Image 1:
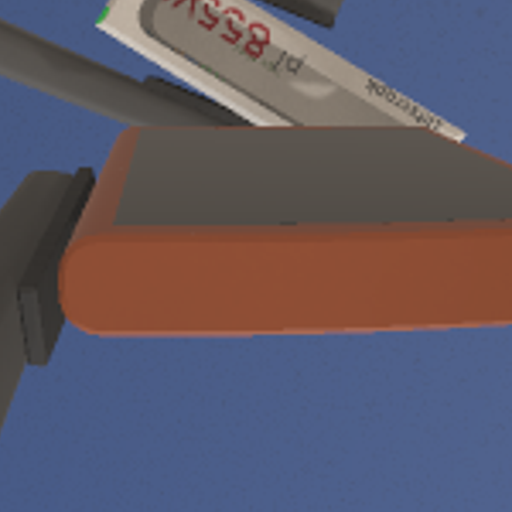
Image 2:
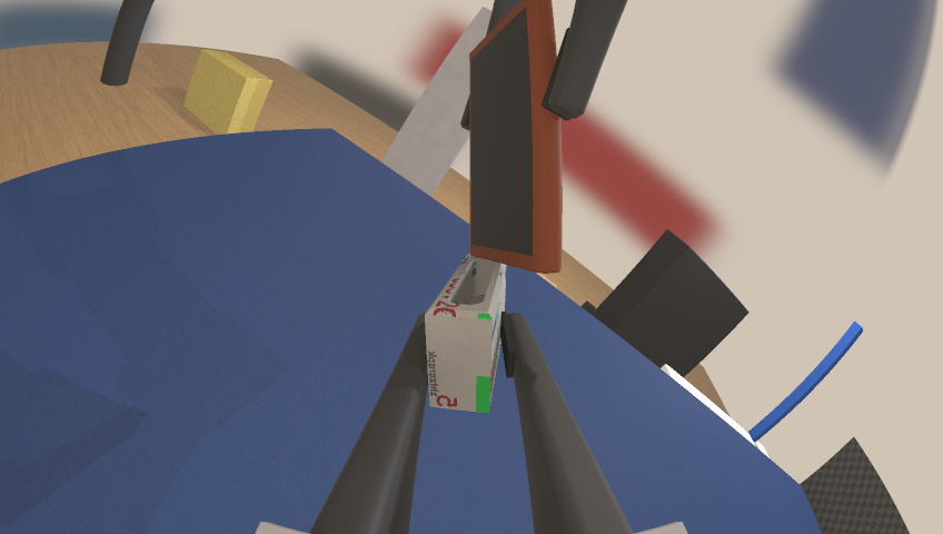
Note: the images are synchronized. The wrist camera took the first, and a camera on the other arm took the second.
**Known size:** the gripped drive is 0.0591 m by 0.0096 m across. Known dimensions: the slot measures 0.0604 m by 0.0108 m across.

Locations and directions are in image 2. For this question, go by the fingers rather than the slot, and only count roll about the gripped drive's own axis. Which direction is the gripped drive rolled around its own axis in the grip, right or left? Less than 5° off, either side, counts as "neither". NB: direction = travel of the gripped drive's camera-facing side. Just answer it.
neither
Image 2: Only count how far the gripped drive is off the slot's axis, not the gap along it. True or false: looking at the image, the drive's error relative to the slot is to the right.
True
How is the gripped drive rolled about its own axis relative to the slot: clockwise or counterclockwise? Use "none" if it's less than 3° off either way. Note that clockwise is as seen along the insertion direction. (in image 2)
Counterclockwise
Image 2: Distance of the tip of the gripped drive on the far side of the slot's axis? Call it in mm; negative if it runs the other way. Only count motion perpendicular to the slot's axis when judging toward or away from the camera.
4.8
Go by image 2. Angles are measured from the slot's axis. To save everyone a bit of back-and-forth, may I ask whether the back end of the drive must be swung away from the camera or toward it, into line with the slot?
Toward
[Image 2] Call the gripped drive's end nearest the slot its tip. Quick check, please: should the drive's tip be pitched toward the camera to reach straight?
No
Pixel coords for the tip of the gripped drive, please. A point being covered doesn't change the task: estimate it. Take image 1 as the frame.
(278, 152)
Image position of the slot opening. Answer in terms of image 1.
(282, 84)
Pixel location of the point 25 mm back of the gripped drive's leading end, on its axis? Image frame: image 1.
(294, 172)
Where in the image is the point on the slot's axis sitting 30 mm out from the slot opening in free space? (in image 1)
(279, 89)
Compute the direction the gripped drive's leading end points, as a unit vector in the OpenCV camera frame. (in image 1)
[-0.14, -0.02, 0.99]
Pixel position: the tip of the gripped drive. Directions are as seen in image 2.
(507, 261)
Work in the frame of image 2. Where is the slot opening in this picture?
(477, 274)
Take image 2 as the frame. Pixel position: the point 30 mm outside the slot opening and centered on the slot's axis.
(478, 192)
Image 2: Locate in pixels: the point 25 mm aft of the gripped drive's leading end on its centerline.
(508, 195)
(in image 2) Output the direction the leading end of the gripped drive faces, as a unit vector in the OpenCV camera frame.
[0.00, 0.99, 0.14]
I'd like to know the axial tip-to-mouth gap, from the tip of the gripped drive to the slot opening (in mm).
3.7
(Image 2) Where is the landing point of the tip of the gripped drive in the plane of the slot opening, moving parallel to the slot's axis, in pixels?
(507, 271)
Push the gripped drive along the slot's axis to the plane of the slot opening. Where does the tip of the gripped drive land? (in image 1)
(279, 150)
